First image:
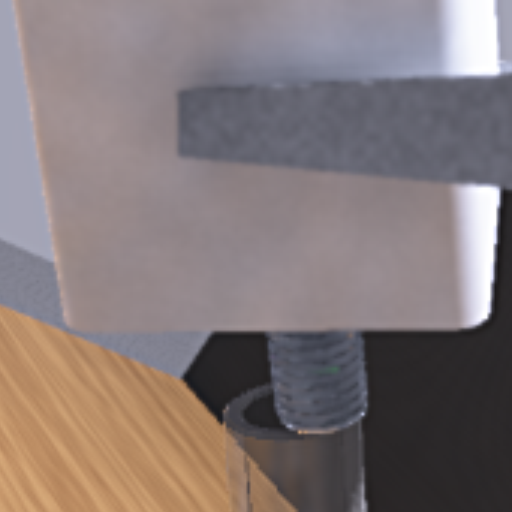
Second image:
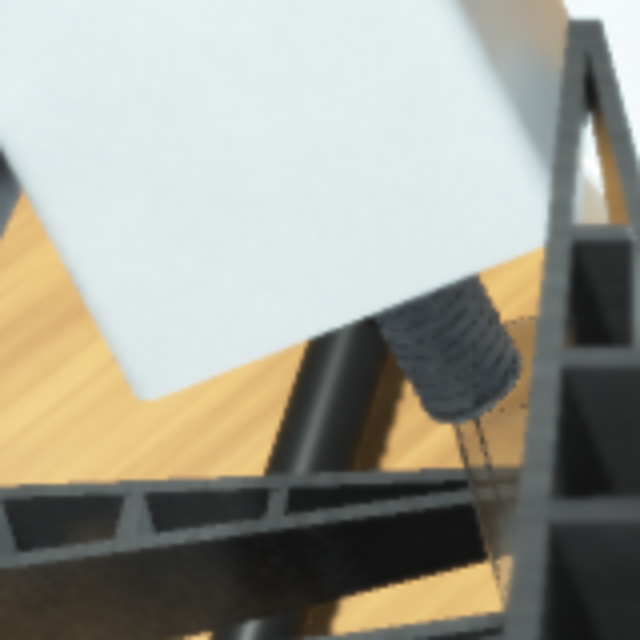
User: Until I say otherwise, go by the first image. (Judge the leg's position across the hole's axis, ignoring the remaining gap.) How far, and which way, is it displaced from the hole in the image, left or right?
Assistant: 2.6 mm right
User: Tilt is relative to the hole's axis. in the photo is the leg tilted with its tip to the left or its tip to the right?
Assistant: right
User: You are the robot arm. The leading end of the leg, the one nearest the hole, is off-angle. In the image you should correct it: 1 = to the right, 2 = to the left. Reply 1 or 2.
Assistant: 2
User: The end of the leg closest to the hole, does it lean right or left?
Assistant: It leans right.
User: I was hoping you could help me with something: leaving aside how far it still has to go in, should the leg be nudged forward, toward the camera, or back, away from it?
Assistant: back
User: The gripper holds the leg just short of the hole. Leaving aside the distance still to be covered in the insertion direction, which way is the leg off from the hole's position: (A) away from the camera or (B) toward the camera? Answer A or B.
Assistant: B
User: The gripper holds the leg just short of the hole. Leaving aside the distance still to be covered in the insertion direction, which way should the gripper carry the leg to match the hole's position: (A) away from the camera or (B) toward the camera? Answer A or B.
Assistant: A
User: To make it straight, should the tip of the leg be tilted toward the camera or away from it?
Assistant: The tip should be tilted 11° toward the camera.
